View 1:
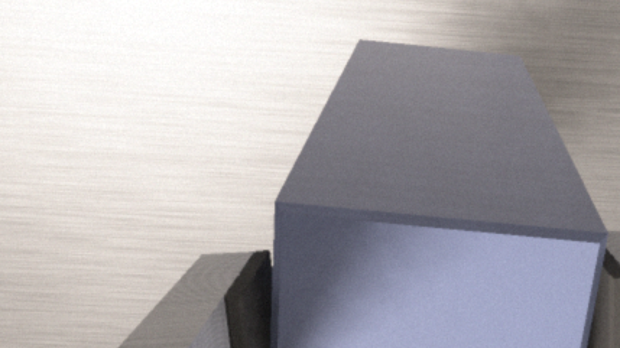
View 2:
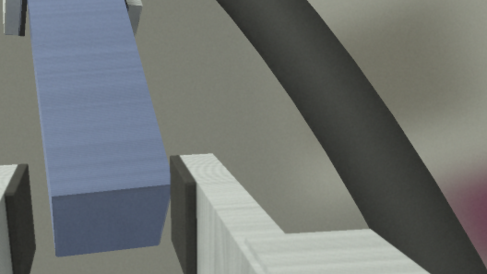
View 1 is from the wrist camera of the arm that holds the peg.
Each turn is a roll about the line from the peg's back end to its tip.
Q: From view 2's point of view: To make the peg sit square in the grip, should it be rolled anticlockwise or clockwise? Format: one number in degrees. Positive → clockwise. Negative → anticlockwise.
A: 8

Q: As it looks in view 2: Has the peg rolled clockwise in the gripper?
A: no
